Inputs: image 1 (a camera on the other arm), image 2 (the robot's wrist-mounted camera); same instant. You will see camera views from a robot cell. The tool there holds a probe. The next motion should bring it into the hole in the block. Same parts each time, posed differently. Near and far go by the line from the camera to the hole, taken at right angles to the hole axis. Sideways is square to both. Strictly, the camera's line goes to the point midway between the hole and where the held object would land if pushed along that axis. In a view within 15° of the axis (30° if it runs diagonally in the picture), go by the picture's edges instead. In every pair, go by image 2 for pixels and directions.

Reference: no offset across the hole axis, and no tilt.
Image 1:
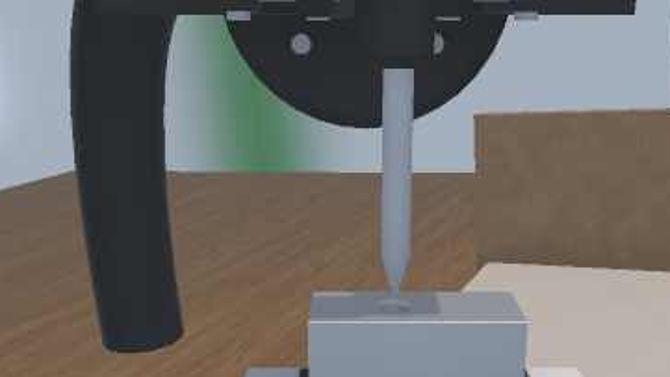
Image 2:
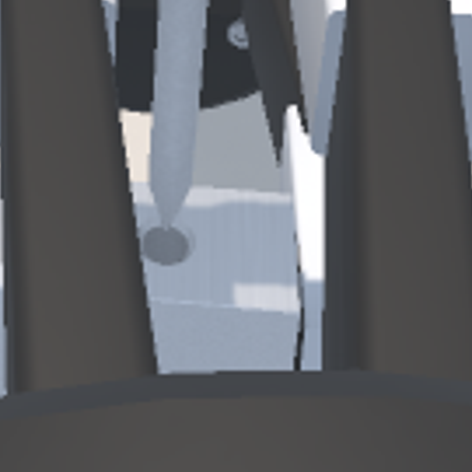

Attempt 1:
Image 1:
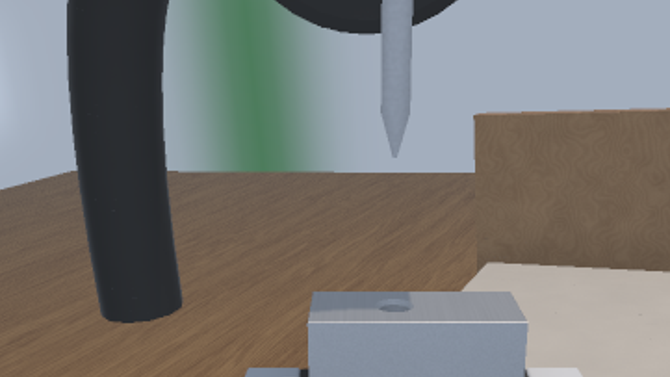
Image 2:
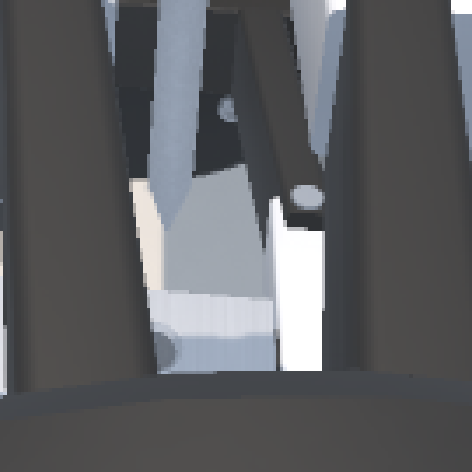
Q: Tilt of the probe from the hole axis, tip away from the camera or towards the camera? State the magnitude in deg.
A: towards, 1°
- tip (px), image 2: (166, 228)
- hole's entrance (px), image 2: (154, 346)

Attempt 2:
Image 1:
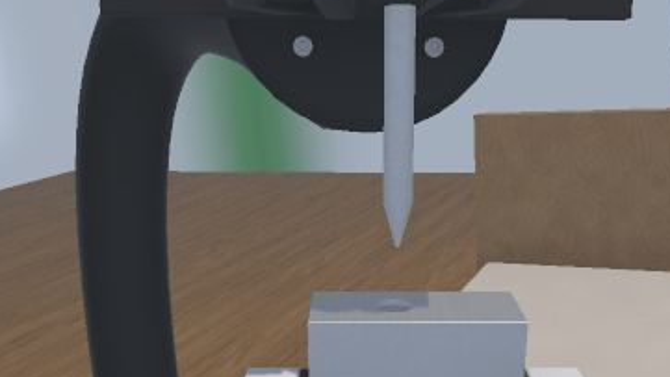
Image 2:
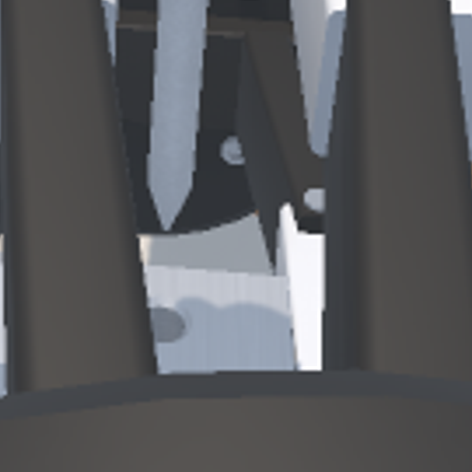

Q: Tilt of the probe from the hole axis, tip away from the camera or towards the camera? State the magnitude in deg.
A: away, 7°
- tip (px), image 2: (166, 228)
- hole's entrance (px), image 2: (161, 319)

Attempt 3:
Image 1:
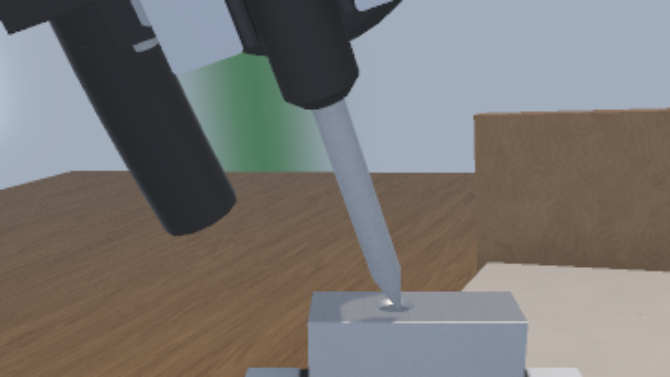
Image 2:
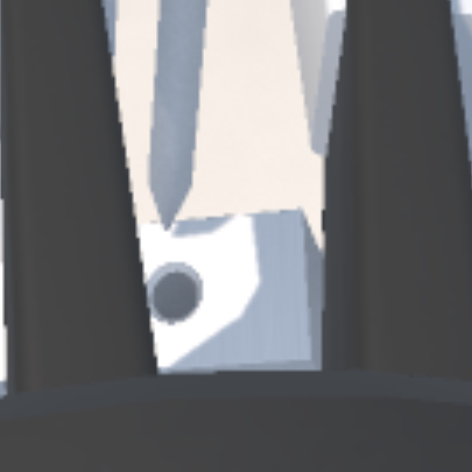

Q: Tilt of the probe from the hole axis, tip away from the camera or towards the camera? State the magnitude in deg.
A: towards, 6°
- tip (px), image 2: (166, 228)
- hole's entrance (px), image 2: (173, 292)

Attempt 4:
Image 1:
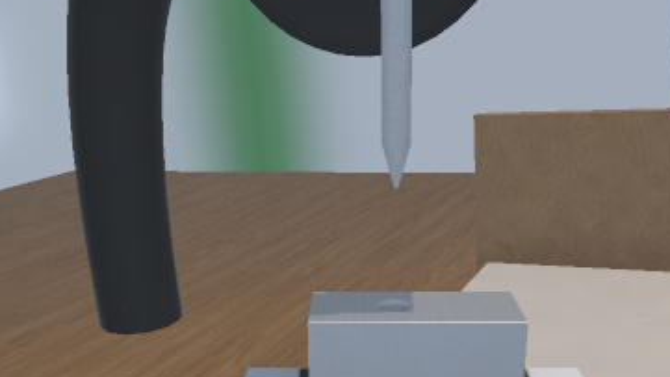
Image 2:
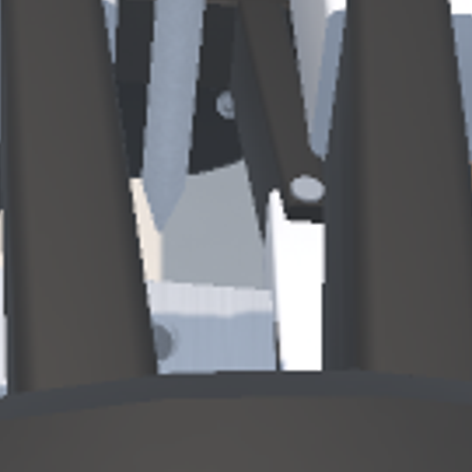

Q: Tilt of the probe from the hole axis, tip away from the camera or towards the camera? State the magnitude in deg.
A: 0°
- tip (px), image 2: (159, 229)
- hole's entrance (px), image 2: (151, 337)
